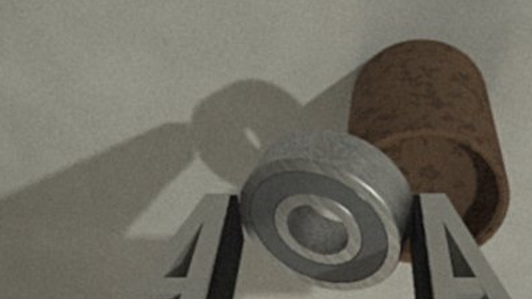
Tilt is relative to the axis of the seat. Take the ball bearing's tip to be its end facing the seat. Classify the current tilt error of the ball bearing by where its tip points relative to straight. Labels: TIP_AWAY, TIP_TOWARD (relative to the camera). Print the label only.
TIP_TOWARD

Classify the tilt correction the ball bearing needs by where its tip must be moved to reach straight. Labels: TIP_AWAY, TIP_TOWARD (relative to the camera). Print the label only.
TIP_AWAY

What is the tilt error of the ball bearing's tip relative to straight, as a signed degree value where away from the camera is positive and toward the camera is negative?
-3.3°

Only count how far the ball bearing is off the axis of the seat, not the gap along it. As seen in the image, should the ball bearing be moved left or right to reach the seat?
Right

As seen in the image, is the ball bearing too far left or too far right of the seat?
Too far left

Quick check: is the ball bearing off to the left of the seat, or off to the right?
It's off to the left.

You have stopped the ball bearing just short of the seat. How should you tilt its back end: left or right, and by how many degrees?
Right, 14.9°

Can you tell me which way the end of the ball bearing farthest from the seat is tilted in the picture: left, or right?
Left

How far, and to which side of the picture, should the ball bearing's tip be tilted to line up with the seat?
14.9° to the left

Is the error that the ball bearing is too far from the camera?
No
